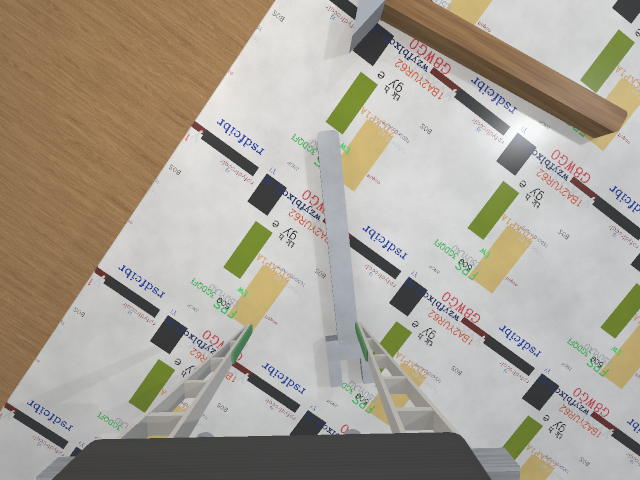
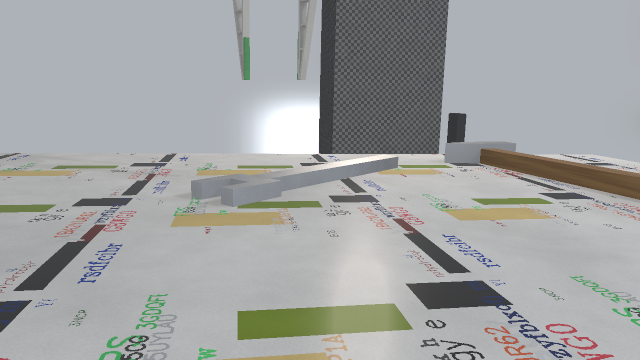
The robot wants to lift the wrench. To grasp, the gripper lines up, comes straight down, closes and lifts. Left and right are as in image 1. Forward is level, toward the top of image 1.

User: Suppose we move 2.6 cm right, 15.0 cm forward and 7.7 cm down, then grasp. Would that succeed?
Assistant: No

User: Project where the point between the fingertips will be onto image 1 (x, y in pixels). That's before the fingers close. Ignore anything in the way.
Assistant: [338, 124]

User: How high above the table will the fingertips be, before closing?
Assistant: 0.3 cm
